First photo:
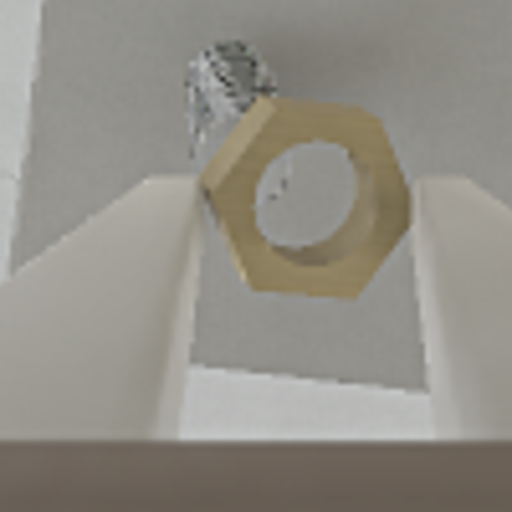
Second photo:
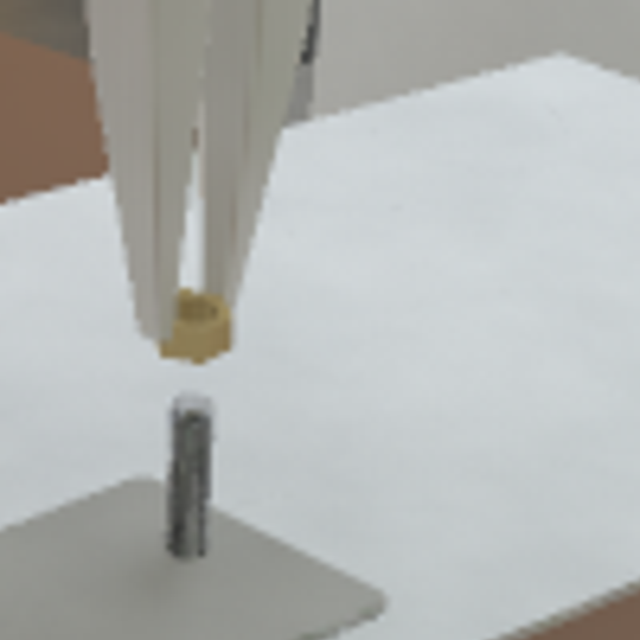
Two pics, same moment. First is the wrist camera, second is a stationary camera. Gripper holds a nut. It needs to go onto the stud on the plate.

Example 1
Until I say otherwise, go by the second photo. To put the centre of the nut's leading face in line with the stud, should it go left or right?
right
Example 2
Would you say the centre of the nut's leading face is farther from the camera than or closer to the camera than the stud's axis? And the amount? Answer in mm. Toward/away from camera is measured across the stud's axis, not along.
3.3 mm closer
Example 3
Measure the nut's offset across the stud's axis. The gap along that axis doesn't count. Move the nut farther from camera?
Yes
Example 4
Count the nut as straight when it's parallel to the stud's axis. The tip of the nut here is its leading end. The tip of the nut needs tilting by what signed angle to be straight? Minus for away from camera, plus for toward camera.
+9°
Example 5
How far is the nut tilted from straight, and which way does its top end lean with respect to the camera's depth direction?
9 degrees, top end toward the camera
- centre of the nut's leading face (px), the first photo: (297, 187)
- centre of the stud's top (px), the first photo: (243, 160)
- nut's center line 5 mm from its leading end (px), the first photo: (311, 199)
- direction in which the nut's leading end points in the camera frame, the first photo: [-0.20, -0.07, 0.98]
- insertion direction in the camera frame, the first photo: [-0.07, -0.15, 0.99]
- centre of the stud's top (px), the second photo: (192, 402)
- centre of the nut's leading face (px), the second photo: (190, 343)
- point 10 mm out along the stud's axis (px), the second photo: (195, 349)
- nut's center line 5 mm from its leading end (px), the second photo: (191, 318)
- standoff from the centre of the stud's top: 12.6 mm
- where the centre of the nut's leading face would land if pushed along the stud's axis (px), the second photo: (187, 409)
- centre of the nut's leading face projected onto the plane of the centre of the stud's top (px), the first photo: (285, 145)
